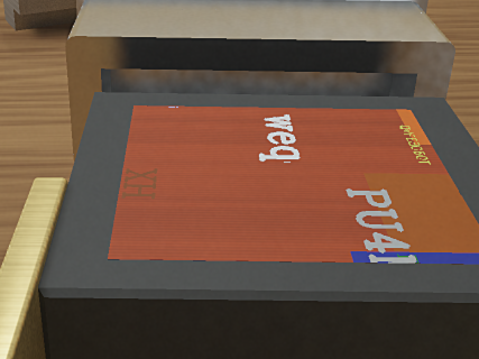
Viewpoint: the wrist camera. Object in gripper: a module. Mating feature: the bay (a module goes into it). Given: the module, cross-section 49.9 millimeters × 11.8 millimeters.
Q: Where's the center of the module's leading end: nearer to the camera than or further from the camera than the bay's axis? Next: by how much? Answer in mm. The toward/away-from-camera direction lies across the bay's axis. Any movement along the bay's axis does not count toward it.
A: Nearer, 2.8 mm
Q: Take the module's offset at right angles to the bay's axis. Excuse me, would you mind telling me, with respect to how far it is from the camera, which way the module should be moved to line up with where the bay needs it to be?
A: Farther from the camera
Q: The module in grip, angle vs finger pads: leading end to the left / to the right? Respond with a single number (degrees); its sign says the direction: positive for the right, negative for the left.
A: 0
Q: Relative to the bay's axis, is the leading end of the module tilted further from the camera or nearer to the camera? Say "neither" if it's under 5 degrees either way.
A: neither
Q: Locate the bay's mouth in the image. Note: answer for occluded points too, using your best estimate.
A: [257, 107]
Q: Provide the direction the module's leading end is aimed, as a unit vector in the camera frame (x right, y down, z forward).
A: [0.00, -0.49, 0.87]
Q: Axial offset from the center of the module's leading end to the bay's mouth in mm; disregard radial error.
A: 13.8 mm
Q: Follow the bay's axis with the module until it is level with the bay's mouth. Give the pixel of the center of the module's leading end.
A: [259, 91]
